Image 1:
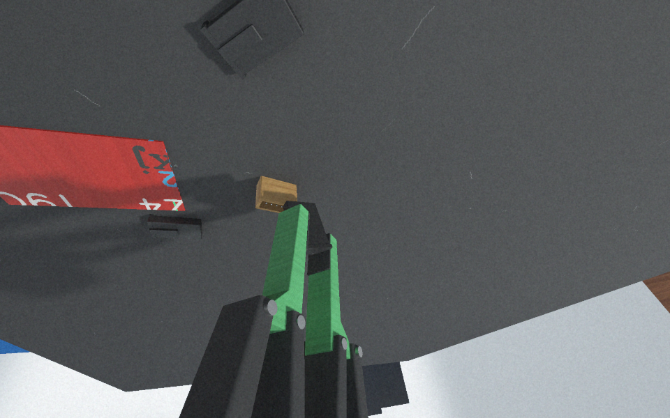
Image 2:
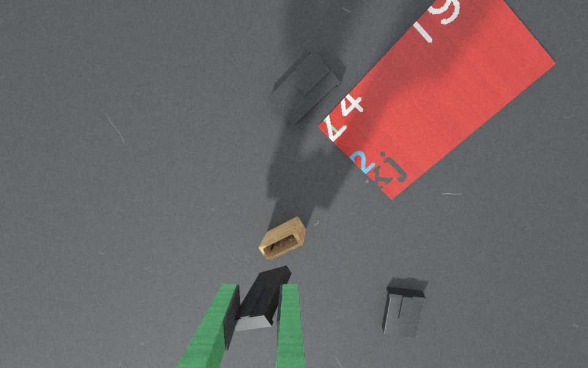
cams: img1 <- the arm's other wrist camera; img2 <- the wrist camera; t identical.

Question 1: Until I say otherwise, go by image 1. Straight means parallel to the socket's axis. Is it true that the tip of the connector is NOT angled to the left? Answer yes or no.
no

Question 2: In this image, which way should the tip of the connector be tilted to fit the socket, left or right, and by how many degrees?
Right, 11.7 degrees

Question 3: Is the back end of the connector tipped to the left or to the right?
right

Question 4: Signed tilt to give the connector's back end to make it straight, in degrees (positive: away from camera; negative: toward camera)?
-3.3°

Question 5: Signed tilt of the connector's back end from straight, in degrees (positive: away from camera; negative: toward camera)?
+3.3°

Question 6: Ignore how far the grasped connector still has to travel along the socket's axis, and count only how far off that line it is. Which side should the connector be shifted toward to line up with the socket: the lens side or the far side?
the far side

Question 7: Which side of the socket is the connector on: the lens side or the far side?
the lens side

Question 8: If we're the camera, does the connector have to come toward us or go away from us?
away from us

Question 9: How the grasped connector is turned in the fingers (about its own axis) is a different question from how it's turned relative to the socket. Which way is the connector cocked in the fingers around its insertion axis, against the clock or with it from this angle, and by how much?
Against the clock, 30.8°

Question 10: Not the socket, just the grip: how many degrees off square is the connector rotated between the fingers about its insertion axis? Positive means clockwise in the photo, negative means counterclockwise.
-30.8°

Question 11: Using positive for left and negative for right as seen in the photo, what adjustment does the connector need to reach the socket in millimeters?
+12.4 mm

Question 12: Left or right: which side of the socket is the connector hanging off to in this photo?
right
